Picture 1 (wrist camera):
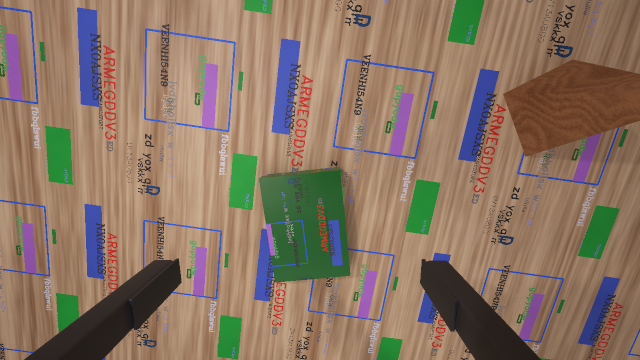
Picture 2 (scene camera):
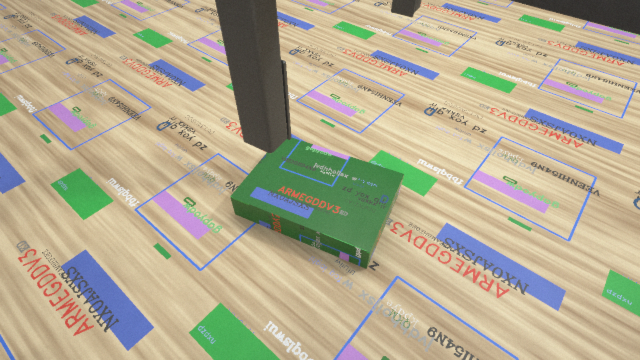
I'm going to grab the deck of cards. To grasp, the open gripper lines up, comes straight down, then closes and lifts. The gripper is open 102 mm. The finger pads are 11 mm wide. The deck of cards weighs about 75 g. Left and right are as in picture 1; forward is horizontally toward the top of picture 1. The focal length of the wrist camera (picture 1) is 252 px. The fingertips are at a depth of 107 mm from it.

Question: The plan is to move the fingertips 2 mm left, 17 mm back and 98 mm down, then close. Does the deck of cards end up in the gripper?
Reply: Yes.

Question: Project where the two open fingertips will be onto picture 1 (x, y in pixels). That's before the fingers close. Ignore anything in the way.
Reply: (246, 224) and (370, 224)

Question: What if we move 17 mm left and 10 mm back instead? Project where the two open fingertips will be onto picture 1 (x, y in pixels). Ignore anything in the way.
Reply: (143, 290) and (378, 291)

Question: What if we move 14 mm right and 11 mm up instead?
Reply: (200, 286) and (468, 287)

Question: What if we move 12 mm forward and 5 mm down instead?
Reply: (184, 238) and (418, 238)

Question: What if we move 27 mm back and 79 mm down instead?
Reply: (242, 246) and (377, 246)

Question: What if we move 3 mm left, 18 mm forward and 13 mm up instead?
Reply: (149, 243) and (430, 244)

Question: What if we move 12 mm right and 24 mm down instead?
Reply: (228, 245) and (425, 245)

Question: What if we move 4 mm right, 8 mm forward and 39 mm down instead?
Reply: (224, 219) and (403, 219)
